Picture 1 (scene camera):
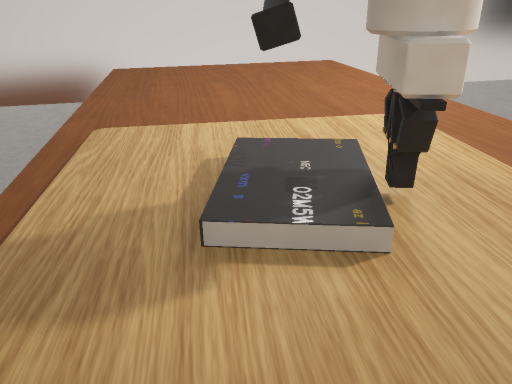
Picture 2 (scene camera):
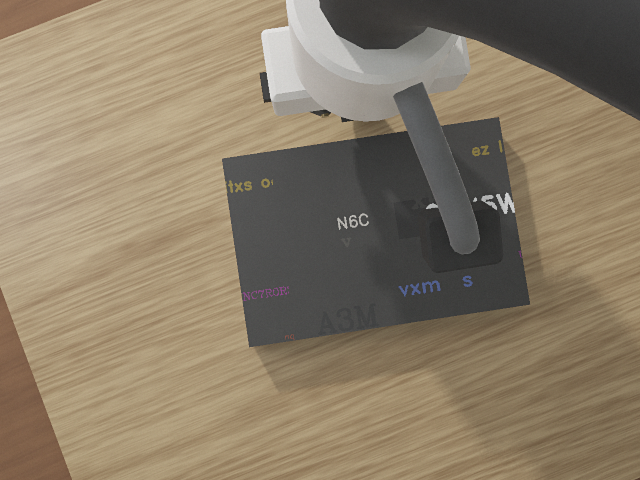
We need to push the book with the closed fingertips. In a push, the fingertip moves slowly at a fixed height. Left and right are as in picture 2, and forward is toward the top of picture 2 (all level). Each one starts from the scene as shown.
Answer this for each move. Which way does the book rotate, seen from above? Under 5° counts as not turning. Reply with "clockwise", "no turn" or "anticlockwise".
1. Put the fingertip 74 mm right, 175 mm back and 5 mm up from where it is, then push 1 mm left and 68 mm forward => anticlockwise
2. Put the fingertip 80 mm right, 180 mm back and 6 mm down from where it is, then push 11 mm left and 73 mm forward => anticlockwise
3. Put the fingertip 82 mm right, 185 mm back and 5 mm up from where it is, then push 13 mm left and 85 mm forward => anticlockwise
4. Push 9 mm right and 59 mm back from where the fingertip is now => no turn
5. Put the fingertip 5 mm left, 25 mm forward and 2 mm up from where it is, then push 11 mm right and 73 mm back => no turn
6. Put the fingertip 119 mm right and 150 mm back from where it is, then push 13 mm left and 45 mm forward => anticlockwise
